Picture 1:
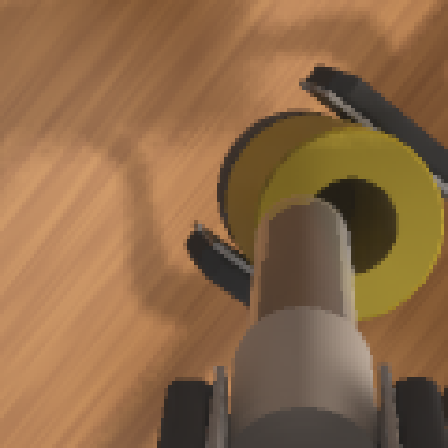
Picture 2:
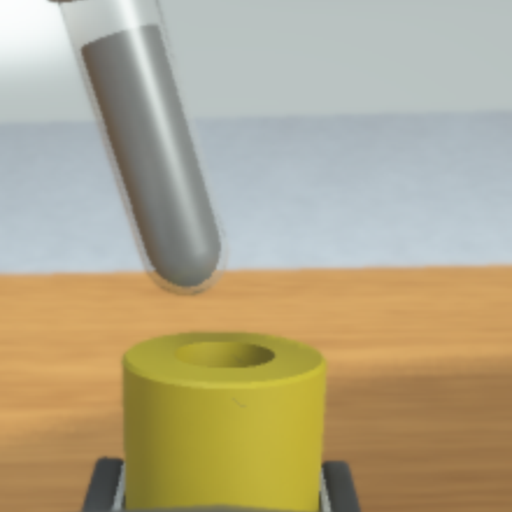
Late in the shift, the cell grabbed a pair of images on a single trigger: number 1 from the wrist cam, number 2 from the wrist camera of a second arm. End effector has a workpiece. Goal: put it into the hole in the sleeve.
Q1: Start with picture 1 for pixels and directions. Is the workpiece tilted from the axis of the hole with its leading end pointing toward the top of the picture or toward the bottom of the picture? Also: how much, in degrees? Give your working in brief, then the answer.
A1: Leading end at (302, 225)
30 mm back along its center line: (302, 382)
If it were straight, that would be at (382, 287)
The difference has a component of 96.2 px toward the bottom of the picture
At about 13.62 px/mm, that's 96.2 / 13.62 = 7.1 mm
Its tail end leans asin(7.1 / 30) = 14° that way, so its leading end points toward the top of the picture
=> up, 14 degrees
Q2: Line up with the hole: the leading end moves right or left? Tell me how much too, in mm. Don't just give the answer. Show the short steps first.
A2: Leading end at (302, 225), hole at (350, 226)
Gap along the axis ≈ 4.7 mm
Pushed straight in, it lands at (292, 218)
Its miss has a component of 58.1 px left
Scale that way ≈ 10.16 px/mm
Offset = 58.1 / 10.16 = 5.7 mm
=> right, 5.7 mm
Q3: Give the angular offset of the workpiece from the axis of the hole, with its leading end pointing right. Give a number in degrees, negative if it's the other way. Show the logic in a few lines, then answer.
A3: Leading end at (302, 225)
30 mm back along its center line: (302, 382)
If it were straight, that would be at (382, 287)
The difference has a component of 74.9 px left
At about 13.67 px/mm, that's 74.9 / 13.67 = 5.5 mm
Its tail end leans asin(5.5 / 30) = 11° that way, so its leading end points right
=> 11
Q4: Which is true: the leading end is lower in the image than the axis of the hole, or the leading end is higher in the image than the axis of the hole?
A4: higher
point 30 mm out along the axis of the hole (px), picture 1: (440, 285)
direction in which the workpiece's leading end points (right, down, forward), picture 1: [0.00, -0.43, 0.90]
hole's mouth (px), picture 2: (224, 354)
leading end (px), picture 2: (197, 292)
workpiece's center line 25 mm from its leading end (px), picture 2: (113, 19)
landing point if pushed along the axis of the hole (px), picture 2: (197, 340)
